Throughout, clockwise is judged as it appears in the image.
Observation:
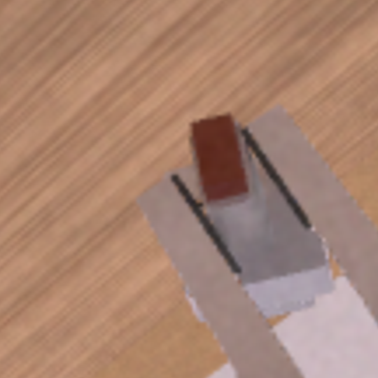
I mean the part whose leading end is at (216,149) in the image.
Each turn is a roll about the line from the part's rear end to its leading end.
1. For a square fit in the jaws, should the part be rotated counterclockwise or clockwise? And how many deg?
Counterclockwise, 19 deg
